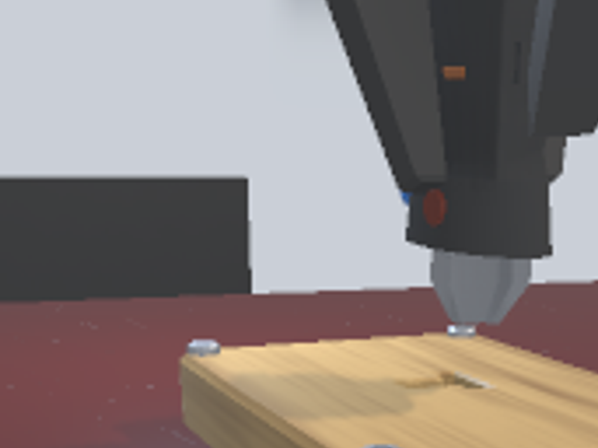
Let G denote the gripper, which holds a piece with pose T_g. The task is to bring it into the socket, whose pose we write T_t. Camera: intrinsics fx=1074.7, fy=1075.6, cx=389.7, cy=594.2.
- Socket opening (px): [438, 381]
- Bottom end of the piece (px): [472, 321]
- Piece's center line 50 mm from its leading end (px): [482, 26]
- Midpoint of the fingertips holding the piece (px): [481, 187]
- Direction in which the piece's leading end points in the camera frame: [0.00, 0.91, 0.42]
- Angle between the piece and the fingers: 22 deg
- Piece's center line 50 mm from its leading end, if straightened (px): [484, 26]
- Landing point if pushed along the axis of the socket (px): [469, 381]
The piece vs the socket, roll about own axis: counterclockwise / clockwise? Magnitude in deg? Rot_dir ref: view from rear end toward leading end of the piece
Counterclockwise, 6 deg
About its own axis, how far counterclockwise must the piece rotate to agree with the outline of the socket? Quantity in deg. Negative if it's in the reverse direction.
-6
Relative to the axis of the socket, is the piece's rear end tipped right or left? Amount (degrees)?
0 deg
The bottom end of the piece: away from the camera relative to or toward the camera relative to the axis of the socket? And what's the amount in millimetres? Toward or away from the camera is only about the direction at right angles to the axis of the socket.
Hard to tell from this view: somewhere between 6.0 mm toward and 8.0 mm away. A closer look or another angle would help.
